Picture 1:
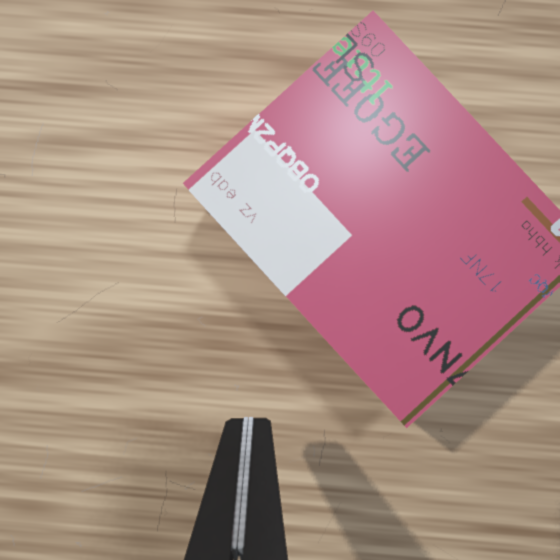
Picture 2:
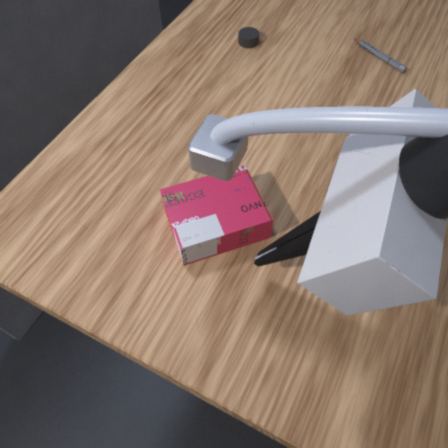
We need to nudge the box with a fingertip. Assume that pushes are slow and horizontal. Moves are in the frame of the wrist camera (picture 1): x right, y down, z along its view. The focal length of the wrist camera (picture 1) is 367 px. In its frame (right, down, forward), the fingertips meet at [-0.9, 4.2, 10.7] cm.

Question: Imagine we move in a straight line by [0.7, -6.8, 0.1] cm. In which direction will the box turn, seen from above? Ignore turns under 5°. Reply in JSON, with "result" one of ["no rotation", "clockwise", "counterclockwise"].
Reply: {"result": "clockwise"}

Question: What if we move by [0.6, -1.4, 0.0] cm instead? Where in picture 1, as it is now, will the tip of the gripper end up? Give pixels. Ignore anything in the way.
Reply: [268, 374]
